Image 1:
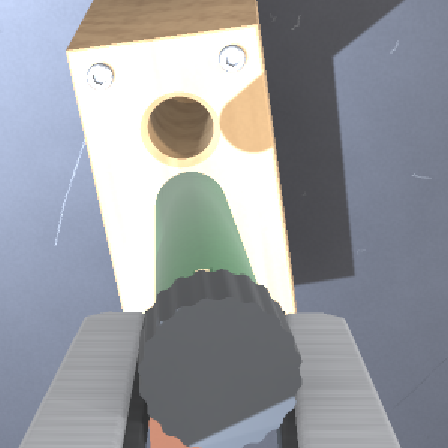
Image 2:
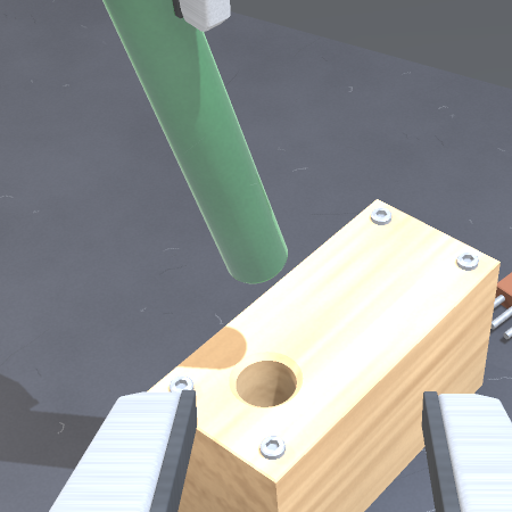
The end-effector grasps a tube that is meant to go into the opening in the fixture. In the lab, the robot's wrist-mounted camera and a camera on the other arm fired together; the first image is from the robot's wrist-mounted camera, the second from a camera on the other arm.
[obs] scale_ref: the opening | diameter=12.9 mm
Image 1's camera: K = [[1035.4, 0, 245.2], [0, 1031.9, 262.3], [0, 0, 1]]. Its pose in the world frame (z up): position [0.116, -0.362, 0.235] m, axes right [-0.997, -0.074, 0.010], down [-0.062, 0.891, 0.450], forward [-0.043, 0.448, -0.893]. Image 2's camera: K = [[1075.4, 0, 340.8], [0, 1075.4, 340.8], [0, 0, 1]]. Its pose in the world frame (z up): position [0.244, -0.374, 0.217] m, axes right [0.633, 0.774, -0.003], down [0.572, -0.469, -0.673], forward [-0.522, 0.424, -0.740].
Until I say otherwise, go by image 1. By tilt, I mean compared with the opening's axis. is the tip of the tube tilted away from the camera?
yes
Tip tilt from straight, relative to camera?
13° away from the camera.
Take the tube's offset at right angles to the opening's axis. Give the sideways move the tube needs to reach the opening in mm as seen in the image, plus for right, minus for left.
-3.5 mm
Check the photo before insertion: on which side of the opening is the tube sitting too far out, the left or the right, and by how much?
The right, 3.5 mm
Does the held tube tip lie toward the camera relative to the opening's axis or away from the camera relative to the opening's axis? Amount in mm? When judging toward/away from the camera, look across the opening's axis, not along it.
away, 2.5 mm
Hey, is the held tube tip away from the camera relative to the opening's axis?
yes
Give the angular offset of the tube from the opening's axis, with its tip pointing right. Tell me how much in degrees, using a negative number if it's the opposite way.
-3
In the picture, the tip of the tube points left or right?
left
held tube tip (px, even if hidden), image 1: [191, 205]
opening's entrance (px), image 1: [180, 130]
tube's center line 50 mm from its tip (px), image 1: [204, 282]
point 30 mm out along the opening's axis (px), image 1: [172, 190]
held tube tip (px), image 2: [258, 261]
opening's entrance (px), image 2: [266, 379]
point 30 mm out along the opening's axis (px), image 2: [257, 276]
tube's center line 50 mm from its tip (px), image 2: [171, 55]
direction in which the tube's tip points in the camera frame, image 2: [0.21, 0.58, 0.78]
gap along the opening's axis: 29.8 mm
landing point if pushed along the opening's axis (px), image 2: [267, 363]
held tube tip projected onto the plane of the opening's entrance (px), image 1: [196, 144]
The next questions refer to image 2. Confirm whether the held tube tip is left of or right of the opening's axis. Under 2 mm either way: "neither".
neither
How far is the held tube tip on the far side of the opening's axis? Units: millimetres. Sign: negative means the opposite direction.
4.3
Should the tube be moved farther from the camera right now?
No
